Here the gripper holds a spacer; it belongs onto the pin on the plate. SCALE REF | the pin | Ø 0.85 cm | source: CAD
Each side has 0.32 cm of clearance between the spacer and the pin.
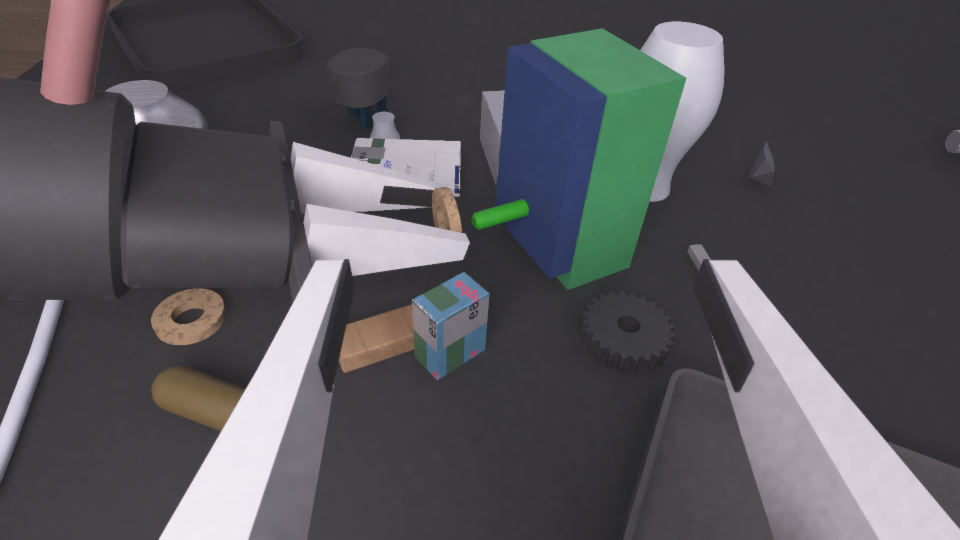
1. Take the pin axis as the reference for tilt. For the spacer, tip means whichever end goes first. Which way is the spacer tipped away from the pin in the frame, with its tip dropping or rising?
dropping
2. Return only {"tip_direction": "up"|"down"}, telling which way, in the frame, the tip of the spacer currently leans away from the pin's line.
{"tip_direction": "down"}
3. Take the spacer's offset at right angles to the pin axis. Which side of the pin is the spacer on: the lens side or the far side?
the lens side
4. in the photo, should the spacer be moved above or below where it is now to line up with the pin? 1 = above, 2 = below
2
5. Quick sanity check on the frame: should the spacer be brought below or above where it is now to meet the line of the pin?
Below
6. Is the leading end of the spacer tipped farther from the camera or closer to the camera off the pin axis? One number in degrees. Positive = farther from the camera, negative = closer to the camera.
-7
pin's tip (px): [474, 222]
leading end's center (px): [452, 220]
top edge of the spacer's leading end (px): [445, 186]
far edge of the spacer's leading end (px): [444, 223]
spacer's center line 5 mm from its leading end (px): [441, 222]
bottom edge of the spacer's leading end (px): [458, 254]
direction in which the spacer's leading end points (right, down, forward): [0.94, -0.20, 0.26]
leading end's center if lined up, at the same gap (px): [451, 228]
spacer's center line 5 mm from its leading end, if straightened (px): [442, 223]
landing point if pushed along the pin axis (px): [474, 214]
